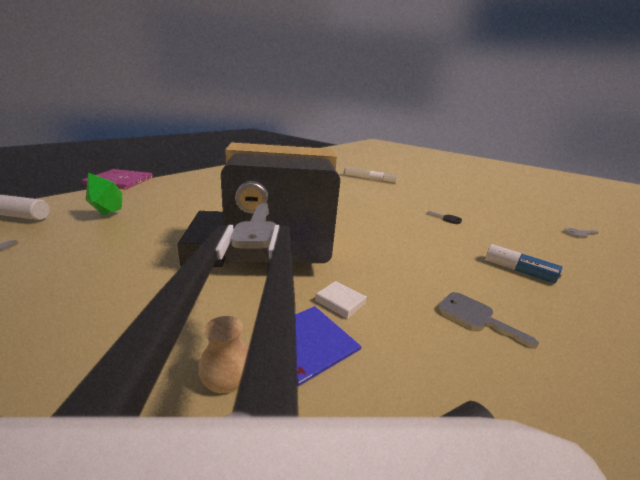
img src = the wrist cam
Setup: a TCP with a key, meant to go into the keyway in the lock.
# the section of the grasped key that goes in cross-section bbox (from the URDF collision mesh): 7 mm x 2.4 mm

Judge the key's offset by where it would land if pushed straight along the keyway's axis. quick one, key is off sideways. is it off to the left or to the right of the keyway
to the right

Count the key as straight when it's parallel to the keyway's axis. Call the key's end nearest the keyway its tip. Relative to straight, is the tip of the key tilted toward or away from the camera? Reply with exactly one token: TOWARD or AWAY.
TOWARD

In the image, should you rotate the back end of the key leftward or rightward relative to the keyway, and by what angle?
Rightward, 5°

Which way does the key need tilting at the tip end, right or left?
Left

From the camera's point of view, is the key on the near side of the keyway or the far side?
The near side.

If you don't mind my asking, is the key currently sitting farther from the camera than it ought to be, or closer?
closer

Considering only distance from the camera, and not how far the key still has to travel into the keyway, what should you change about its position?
Move it farther from the camera
